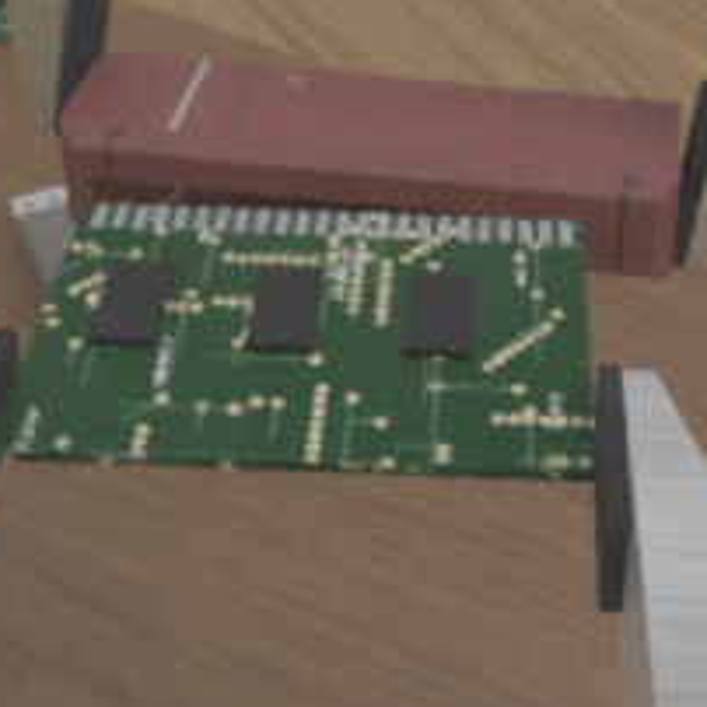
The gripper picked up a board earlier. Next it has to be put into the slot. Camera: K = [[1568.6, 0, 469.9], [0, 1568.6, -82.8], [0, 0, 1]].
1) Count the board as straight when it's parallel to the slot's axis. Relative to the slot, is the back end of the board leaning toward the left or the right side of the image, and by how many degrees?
Toward the right side, 5 degrees
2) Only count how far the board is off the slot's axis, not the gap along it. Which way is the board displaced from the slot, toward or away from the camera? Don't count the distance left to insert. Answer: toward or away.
toward
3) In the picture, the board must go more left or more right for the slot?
More left
